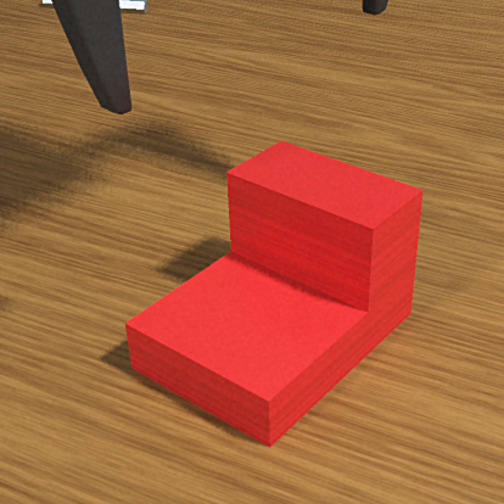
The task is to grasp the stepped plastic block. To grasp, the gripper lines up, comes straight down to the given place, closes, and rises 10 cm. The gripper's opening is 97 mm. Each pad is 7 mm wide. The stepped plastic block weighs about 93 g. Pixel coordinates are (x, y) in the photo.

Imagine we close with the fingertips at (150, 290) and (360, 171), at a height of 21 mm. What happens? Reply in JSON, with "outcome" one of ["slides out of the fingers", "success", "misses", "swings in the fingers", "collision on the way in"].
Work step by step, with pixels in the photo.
Way in: clear.
The fingers overlap it by 24 mm from their tips.
Width at the pads: 26 mm
Once gripped, the pads press on it head-on.
Weight: about 93 g
Center of mass: (294, 281), 27 mm horizontally from the middle of where it's gripped
The pads can hold that.
Answer: {"outcome": "success"}
